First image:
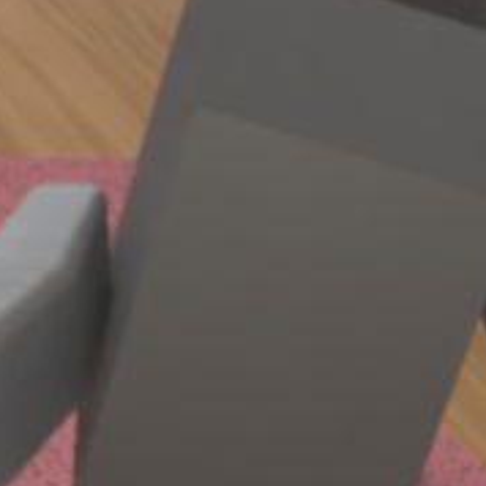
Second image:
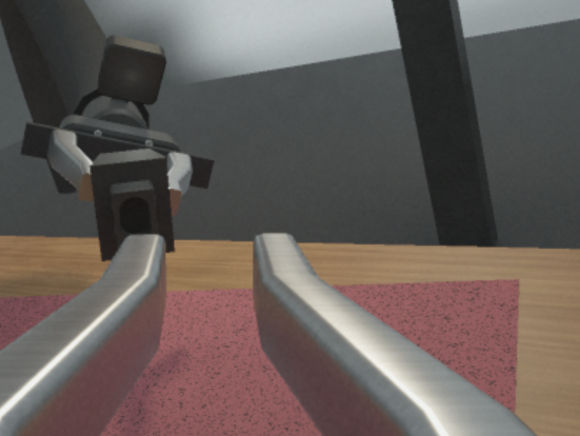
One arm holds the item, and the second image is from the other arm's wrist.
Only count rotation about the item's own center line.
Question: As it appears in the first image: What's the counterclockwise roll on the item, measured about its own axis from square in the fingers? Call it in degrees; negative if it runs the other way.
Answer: -18
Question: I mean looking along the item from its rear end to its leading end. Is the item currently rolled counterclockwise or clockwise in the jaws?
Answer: clockwise
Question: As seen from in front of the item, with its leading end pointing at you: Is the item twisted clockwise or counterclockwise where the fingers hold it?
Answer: counterclockwise
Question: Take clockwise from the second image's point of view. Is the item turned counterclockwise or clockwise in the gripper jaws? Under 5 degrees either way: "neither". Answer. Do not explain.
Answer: counterclockwise
